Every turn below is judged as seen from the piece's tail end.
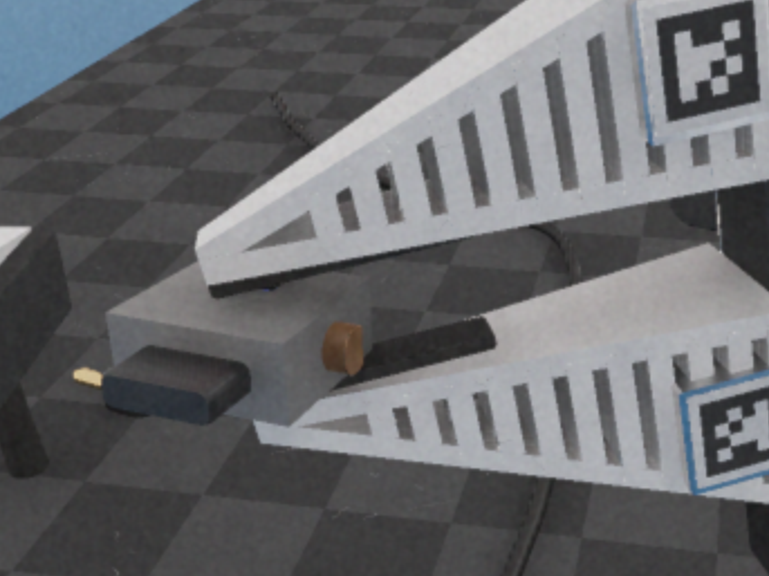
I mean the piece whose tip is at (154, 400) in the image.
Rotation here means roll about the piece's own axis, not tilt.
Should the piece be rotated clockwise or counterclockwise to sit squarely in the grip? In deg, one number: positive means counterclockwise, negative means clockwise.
-11
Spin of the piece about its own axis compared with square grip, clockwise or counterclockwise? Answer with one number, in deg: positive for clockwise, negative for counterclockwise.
-11
